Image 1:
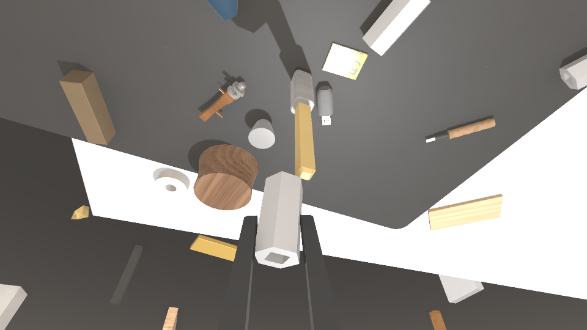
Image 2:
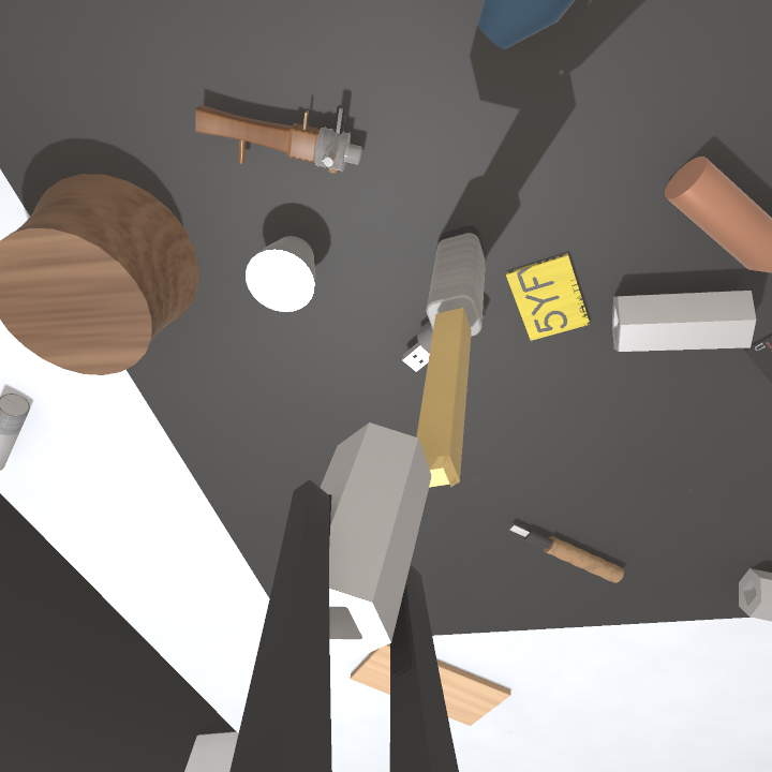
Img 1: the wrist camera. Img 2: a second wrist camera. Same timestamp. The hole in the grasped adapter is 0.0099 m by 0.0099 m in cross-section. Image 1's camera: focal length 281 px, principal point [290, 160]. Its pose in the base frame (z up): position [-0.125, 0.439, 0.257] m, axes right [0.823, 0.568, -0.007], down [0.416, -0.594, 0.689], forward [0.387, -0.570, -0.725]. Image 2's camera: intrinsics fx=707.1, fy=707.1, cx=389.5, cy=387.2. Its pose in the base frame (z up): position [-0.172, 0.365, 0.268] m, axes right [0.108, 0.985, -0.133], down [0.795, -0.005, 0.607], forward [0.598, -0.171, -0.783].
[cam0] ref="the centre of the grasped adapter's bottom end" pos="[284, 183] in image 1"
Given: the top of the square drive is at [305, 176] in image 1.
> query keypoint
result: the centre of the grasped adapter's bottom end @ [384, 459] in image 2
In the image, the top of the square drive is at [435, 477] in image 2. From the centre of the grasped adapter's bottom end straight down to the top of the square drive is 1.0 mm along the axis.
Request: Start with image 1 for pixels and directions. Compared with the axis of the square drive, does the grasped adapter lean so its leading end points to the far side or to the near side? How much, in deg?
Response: 3.1° to the near side
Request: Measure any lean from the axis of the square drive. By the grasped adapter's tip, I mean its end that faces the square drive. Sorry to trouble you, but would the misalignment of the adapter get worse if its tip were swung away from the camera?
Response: No
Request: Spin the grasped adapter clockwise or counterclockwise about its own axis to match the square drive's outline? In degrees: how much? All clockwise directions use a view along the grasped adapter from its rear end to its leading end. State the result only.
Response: 2.5° counterclockwise
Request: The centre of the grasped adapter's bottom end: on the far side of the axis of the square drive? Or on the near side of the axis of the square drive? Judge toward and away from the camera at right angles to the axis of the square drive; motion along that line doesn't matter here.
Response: Far side
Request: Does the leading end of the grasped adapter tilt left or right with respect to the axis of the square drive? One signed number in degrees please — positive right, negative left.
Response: 3.5
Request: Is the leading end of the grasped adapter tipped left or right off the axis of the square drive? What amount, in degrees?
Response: 3.5° right
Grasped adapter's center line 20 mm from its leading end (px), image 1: [281, 212]
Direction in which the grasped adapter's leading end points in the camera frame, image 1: [0.07, -0.73, 0.68]
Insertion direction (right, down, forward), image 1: [0.01, -0.69, 0.73]
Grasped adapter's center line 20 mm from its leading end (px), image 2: [364, 521]
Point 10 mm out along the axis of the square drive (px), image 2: [432, 508]
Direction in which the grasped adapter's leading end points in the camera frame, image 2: [0.21, -0.59, 0.78]
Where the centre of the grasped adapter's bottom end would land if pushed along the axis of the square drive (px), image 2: [385, 456]
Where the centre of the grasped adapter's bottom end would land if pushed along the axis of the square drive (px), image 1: [284, 182]
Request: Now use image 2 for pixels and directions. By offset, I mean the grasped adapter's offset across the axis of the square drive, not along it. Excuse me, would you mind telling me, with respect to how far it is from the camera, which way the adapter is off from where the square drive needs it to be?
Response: Too near the camera
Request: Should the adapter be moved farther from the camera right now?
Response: Yes
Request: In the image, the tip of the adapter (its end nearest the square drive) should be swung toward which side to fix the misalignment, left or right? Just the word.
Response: left
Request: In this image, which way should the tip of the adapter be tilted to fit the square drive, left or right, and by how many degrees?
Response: Left, 4.7 degrees
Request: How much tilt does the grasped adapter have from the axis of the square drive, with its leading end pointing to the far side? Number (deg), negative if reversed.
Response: 0.1
